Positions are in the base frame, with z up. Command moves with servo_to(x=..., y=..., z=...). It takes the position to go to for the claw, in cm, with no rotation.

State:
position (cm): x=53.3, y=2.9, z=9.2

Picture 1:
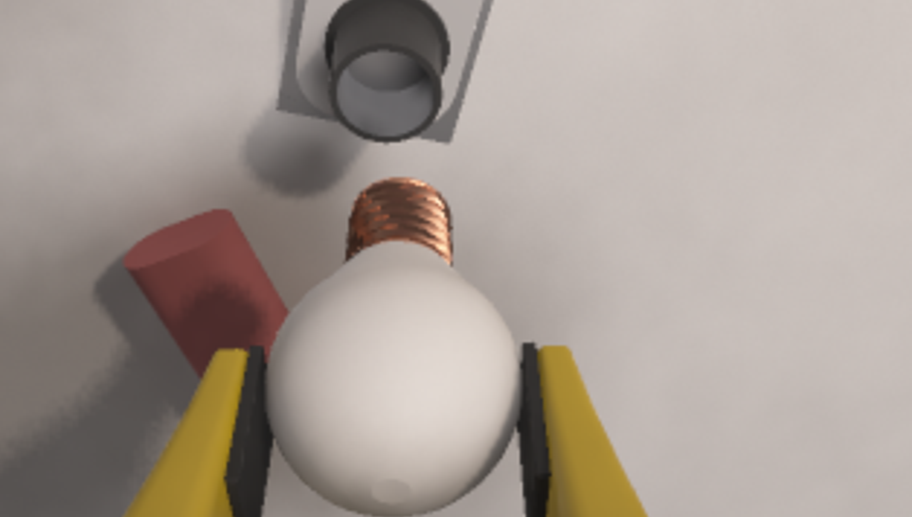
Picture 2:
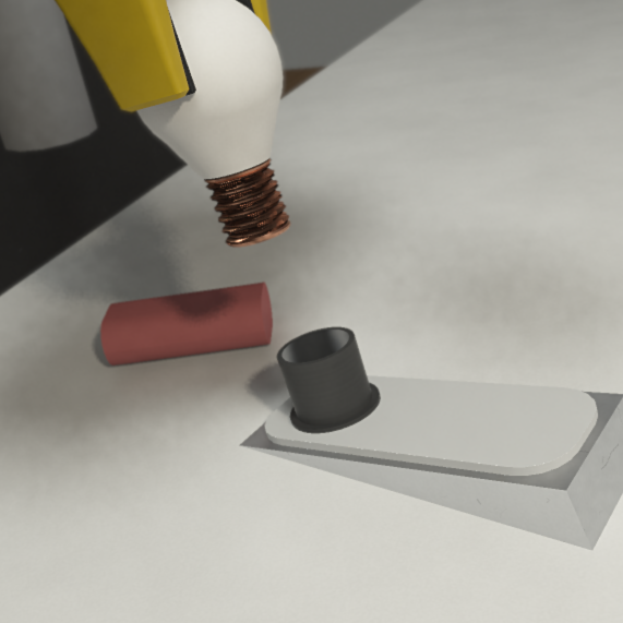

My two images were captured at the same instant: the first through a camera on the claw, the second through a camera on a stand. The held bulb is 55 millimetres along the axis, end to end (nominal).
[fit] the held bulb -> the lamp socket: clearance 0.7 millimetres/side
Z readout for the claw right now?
9.2
